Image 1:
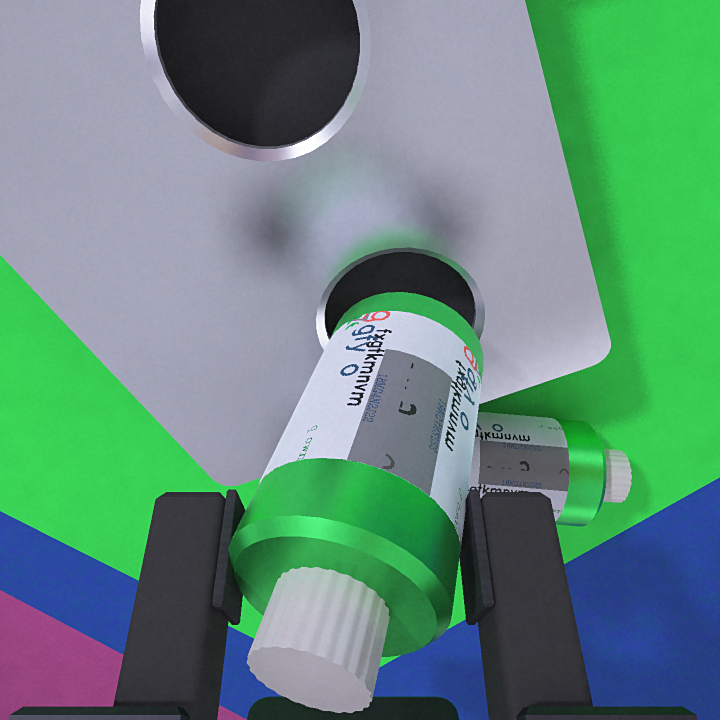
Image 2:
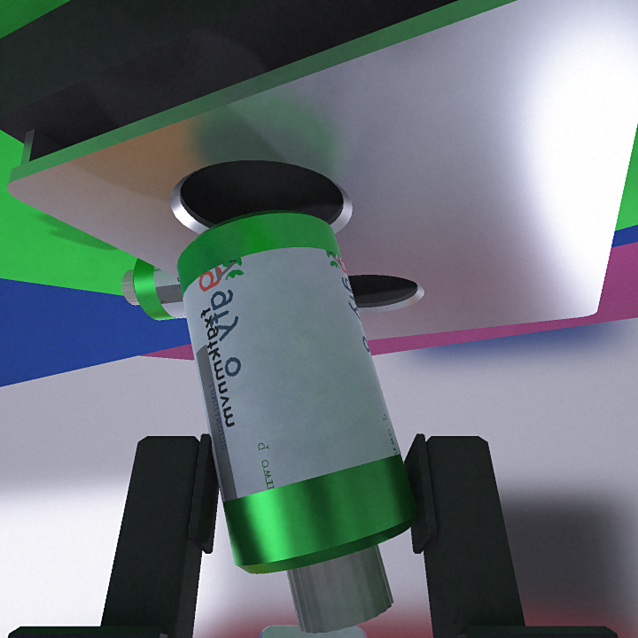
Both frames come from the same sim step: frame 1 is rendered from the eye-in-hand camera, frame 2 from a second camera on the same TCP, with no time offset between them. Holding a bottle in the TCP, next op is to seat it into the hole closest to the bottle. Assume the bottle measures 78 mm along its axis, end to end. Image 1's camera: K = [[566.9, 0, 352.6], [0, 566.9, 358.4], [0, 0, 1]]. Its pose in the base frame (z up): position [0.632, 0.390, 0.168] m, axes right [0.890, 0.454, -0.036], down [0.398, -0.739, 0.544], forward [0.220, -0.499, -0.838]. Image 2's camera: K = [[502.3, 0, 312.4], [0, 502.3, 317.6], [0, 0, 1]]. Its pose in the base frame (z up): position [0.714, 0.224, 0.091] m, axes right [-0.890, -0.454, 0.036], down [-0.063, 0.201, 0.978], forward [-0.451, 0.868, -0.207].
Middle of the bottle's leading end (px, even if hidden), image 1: (407, 353)
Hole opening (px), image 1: (400, 324)
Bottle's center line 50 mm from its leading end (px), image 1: (356, 520)
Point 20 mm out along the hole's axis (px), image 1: (406, 373)
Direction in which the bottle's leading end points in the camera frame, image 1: [0.25, -0.60, 0.76]
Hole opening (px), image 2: (262, 212)
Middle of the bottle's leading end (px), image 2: (256, 248)
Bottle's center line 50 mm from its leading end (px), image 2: (309, 465)
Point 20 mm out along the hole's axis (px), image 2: (260, 290)
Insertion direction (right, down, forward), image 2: [0.00, -0.96, 0.28]
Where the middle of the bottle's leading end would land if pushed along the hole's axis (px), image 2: (257, 209)
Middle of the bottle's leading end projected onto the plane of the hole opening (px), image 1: (404, 329)
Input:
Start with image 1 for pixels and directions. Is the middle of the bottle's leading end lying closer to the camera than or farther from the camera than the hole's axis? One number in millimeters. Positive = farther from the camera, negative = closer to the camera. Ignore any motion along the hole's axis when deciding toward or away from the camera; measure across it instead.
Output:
2
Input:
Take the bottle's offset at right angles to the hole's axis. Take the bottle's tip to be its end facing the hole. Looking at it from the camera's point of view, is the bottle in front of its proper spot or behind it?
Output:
behind
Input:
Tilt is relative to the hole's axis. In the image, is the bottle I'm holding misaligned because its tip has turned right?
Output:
Yes
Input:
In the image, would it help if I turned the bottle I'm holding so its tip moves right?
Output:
No
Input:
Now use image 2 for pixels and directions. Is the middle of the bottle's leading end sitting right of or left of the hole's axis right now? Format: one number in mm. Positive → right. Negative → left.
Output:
-1
